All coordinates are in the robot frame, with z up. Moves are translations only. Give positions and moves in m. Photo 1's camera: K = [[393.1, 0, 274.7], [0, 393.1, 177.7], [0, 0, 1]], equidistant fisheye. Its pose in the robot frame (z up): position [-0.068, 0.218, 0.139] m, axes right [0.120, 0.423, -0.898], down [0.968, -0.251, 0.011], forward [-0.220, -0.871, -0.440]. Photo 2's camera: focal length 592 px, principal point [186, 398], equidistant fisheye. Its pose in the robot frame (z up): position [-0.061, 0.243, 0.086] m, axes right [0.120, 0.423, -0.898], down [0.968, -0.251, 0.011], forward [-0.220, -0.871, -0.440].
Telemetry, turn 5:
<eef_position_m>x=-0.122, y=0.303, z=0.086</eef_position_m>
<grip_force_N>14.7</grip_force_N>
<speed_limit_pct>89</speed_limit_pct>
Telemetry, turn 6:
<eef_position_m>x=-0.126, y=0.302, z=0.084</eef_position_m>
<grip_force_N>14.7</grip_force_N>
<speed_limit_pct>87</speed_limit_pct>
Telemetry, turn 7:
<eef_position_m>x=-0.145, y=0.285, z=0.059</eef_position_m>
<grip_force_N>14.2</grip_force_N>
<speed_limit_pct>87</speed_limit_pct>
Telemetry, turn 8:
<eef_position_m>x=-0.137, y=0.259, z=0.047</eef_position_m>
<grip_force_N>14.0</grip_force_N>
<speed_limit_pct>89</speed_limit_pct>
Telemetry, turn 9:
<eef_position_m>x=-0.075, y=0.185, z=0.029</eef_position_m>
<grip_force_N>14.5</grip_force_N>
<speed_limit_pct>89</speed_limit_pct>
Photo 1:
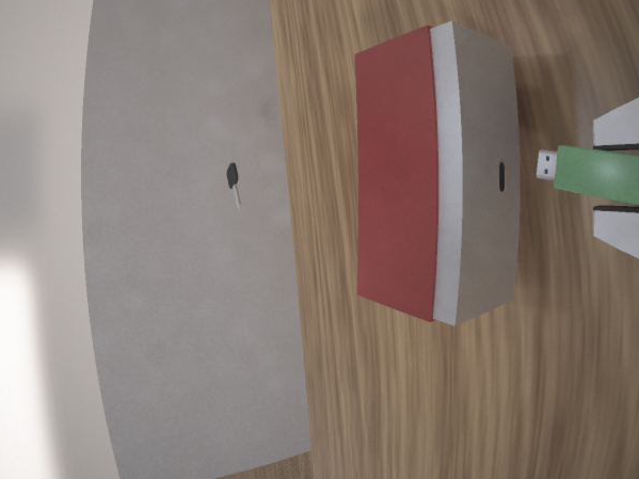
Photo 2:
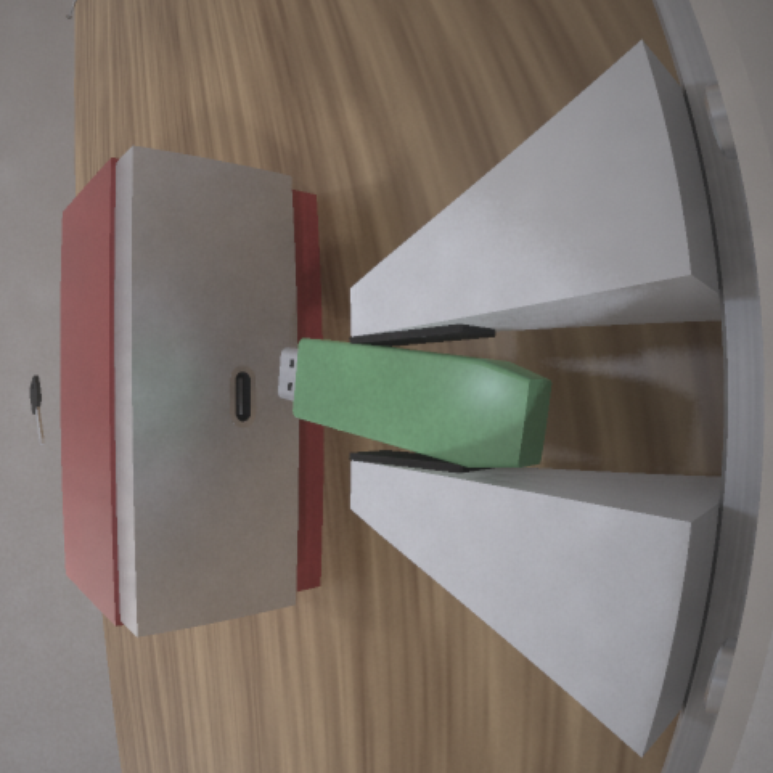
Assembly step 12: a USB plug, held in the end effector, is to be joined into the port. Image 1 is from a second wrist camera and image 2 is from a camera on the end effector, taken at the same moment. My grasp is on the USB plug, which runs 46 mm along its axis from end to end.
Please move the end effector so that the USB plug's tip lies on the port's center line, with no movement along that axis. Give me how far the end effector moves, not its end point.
x=0.004, y=-0.001, z=0.000
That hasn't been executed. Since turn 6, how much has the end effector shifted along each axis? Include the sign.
x=0.051, y=-0.117, z=-0.055
